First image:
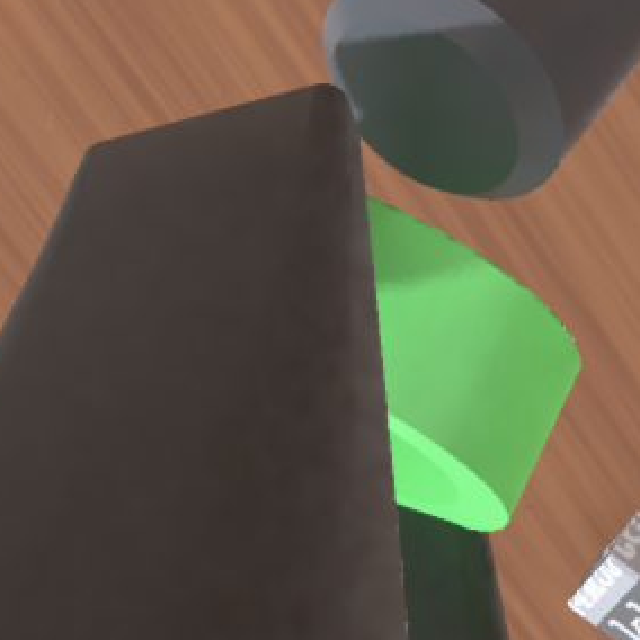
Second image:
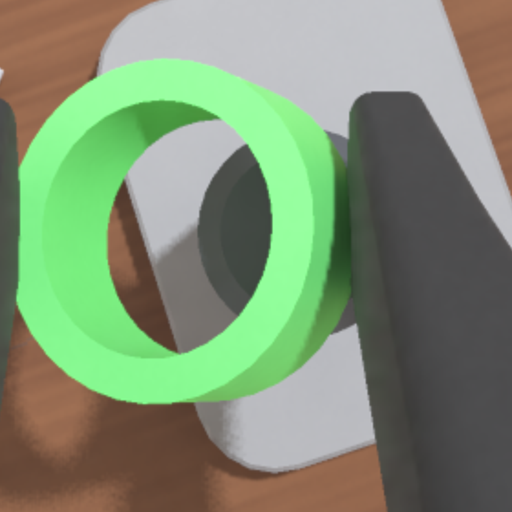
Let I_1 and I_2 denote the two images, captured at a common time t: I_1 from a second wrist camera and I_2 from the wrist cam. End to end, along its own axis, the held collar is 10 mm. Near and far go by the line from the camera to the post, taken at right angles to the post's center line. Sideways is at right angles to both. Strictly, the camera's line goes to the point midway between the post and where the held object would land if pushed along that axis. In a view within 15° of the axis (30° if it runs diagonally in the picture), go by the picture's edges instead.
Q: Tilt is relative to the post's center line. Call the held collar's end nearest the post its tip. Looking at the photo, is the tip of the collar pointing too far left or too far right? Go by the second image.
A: It's pointing too far right.
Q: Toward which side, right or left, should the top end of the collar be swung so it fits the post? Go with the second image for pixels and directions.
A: right
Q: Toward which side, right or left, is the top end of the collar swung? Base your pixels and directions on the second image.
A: left
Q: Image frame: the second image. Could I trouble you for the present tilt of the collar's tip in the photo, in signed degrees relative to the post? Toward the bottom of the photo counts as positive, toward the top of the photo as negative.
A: +4°
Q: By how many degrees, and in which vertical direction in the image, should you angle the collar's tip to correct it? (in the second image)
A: 4° up
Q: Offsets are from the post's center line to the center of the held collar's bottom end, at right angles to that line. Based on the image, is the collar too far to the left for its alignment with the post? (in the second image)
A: Yes
